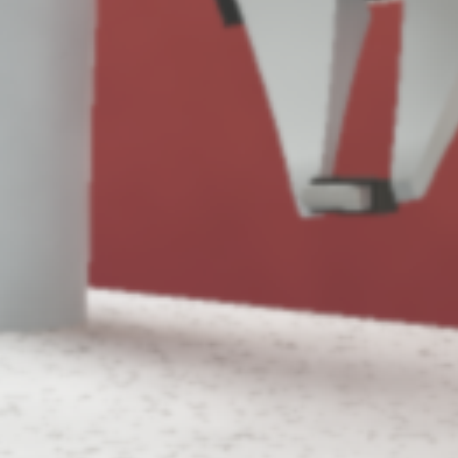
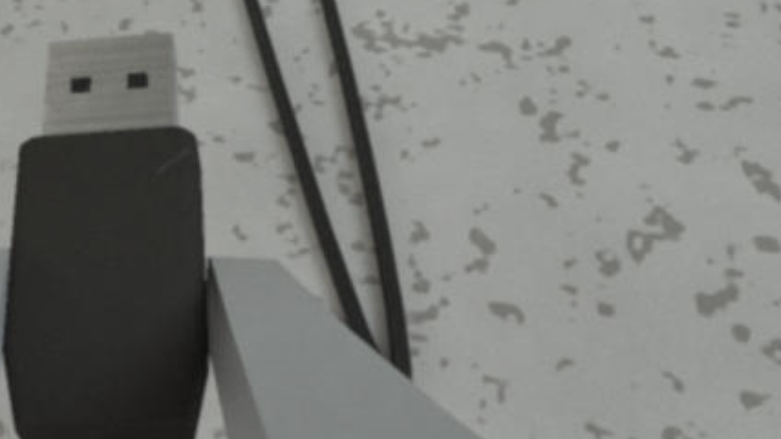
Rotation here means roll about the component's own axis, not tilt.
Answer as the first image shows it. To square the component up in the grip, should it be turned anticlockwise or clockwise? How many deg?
11.9° anticlockwise
